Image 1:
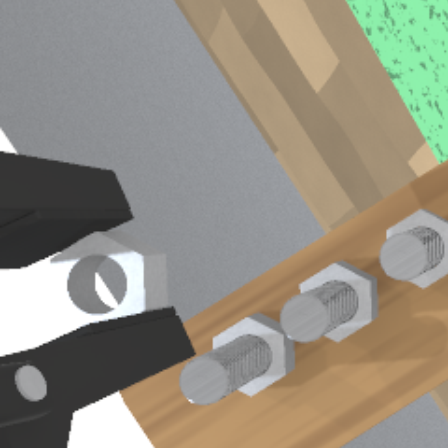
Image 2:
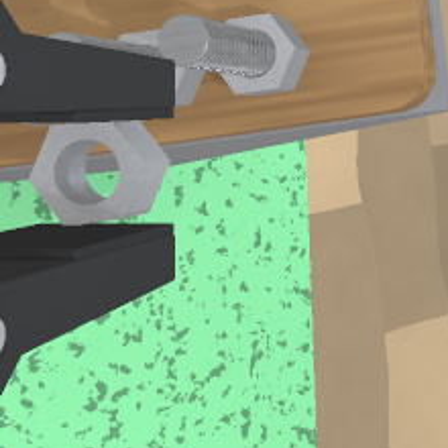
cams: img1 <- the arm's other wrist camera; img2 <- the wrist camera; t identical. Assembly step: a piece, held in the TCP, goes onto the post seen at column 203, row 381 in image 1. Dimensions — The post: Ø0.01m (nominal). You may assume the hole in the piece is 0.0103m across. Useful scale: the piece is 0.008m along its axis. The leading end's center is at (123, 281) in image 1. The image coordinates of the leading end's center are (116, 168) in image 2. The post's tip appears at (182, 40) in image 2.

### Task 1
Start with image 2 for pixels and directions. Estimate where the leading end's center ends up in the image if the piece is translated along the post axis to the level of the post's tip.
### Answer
(169, 165)
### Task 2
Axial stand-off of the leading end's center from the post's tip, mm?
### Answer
16 mm
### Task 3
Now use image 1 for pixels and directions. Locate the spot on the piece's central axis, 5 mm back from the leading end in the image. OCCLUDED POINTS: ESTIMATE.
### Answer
(108, 283)
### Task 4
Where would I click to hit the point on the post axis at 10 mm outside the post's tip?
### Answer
(183, 392)
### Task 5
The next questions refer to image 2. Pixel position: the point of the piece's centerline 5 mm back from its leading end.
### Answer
(99, 170)
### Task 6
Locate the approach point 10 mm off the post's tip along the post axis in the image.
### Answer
(151, 34)
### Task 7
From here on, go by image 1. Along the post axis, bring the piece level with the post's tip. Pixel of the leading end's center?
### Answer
(161, 273)
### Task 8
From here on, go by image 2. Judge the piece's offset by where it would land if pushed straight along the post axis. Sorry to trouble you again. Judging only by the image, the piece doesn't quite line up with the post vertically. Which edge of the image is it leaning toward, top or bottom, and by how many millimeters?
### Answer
Bottom, 23 mm
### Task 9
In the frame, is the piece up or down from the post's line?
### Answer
It's down from the line in the frame.
